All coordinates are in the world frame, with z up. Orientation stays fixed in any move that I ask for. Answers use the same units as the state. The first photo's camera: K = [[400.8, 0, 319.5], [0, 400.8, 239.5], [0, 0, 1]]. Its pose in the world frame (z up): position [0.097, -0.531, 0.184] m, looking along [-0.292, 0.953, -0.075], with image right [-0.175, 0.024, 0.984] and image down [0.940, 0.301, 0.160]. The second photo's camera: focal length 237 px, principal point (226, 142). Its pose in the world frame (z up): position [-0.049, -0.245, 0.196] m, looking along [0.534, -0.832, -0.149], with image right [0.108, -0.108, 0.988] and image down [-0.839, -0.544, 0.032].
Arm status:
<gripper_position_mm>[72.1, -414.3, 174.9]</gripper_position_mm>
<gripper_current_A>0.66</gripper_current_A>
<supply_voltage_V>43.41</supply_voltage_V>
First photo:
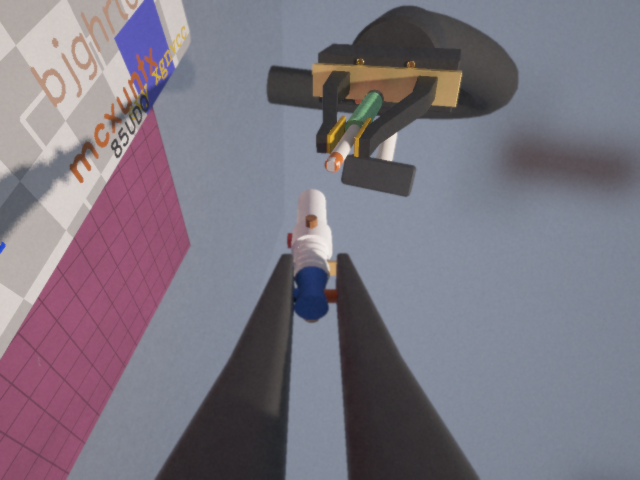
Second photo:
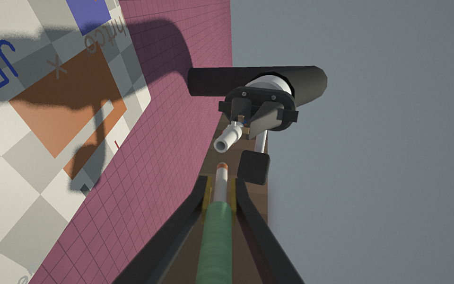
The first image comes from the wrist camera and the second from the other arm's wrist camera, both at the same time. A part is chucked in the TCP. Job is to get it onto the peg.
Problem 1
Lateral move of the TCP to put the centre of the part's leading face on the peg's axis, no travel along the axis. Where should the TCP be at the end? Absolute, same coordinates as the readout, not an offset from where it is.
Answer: [68.7, -419.3, 176.6]
